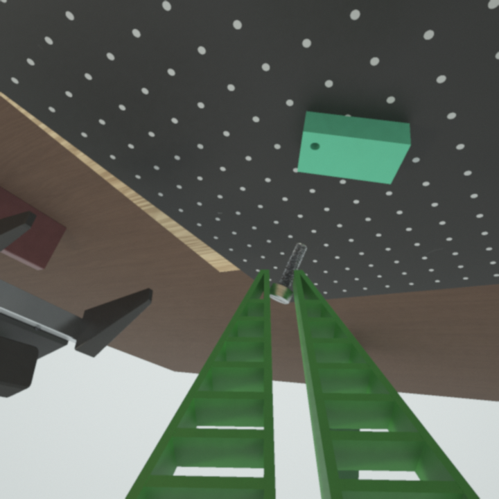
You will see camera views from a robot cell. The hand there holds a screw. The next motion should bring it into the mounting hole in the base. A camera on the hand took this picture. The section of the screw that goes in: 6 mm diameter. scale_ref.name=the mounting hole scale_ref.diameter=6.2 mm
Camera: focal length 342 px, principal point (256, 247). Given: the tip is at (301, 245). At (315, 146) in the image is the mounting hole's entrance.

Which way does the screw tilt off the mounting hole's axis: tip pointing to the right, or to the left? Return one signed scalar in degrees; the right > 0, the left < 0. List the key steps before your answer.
Tip at (301, 245)
30 mm back along its center line: (278, 297)
If it were straight, that would be at (294, 299)
The difference has a component of 16.6 px to the left
At about 2.07 px/mm, that's 16.6 / 2.07 = 8.0 mm
Its tail end leans asin(8.0 / 30) = 15° that way, so its tip points to the right
Answer: 15

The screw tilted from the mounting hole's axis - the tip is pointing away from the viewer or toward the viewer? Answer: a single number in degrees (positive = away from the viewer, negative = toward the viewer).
-9

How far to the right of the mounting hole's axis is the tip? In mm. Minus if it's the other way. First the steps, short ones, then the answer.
Tip at (301, 245), mounting hole at (315, 146)
Gap along the axis ≈ 74.6 mm
Pushed straight in, it lands at (315, 144)
Its miss has a component of 0.1 px to the right
Scale that way ≈ 1.6 px/mm
Offset = 0.1 / 1.6 = 0.1 mm
Answer: 0.1

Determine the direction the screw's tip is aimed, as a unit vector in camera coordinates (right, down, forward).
[0.42, -0.86, 0.29]
